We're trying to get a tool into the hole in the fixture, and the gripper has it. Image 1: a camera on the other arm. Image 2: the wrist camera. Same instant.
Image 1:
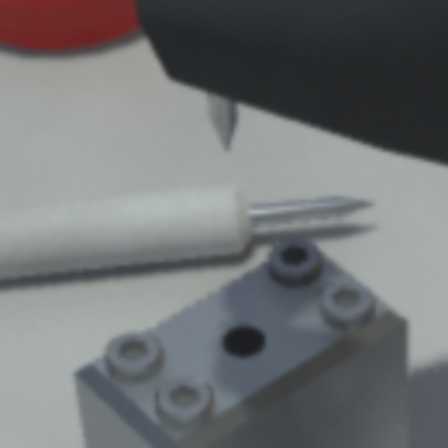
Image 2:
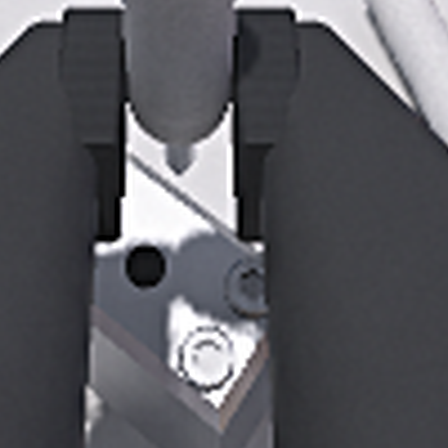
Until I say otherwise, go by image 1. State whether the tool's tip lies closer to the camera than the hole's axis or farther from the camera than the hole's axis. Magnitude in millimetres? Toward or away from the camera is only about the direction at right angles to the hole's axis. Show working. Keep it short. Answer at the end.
Image 1: tip at [227, 149], hole at [243, 341]
Image 2: tip at [179, 174], hole at [145, 266]
Let g be the gap along the axis, d the offset away from image 1's camera, and s the offset to the right in image 1
s ≈ -0.2 mm
In image 1 it looks 21.2 mm out along the axis: 0.7 g + 0.71 d = 21.2
In image 2 it looks 4.4 mm across the axis (right is positive): 0.97 d + 0.24 s = 4.4
Solving: g = 25.6 mm, d = 4.6 mm
Answer: 4.6 mm farther
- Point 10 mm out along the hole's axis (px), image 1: [239, 280]
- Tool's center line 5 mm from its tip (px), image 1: [224, 114]
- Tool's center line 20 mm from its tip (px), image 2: [179, 97]
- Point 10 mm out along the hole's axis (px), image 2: [143, 238]
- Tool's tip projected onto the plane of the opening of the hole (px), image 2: [179, 252]
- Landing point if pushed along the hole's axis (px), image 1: [239, 314]
